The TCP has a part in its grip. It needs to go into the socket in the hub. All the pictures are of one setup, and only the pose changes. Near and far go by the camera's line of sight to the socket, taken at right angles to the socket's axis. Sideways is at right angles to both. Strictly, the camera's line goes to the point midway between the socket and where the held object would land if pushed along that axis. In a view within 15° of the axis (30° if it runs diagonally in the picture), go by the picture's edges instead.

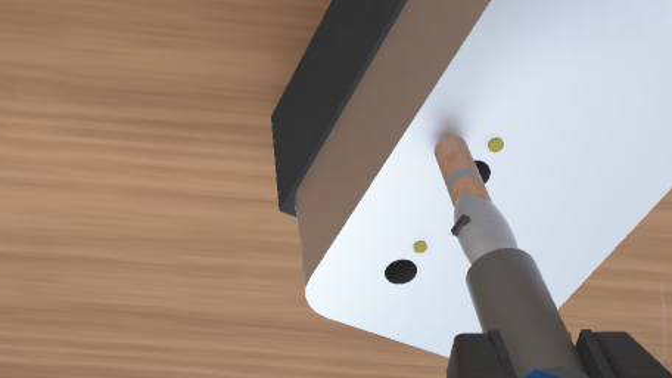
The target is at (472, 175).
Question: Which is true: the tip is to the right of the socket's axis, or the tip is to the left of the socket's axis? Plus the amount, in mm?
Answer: left, 1.2 mm
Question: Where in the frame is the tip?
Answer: (450, 148)
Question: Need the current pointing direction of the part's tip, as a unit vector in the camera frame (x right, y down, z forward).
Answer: [0.00, -0.63, 0.78]

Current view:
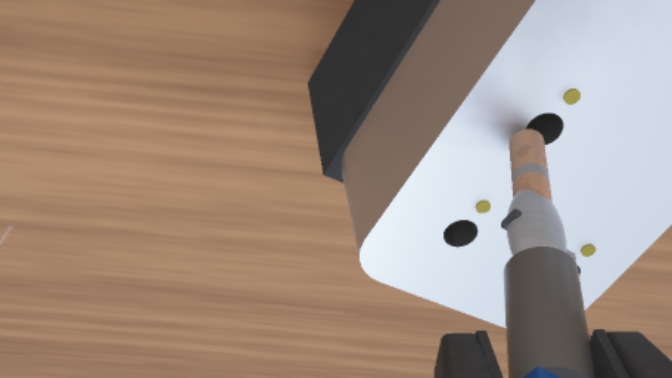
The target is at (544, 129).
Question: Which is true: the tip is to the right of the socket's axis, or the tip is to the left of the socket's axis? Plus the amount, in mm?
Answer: left, 2.6 mm
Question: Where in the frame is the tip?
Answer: (526, 142)
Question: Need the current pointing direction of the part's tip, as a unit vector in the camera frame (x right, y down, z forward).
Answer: [0.21, -0.64, 0.73]

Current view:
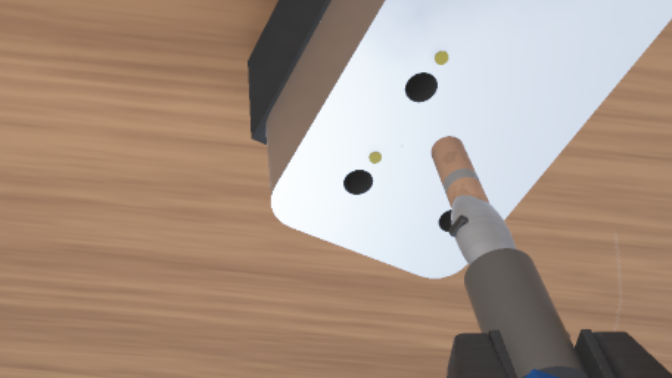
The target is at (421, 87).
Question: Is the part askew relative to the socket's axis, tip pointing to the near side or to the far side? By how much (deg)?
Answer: 0 degrees
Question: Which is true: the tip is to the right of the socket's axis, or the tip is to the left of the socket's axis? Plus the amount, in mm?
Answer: 0.0 mm
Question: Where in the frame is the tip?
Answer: (446, 149)
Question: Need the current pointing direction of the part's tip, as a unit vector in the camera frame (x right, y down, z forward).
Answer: [-0.01, -0.63, 0.78]

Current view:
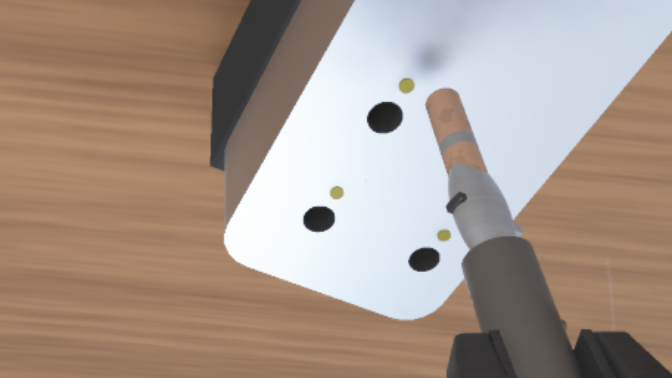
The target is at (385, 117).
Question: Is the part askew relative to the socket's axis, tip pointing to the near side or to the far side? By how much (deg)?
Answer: near side, 12 degrees
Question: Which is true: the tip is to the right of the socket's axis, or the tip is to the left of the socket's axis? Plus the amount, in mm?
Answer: right, 7.3 mm
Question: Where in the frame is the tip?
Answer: (442, 100)
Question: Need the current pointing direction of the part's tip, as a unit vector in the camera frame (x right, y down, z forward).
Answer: [-0.06, -0.77, 0.64]
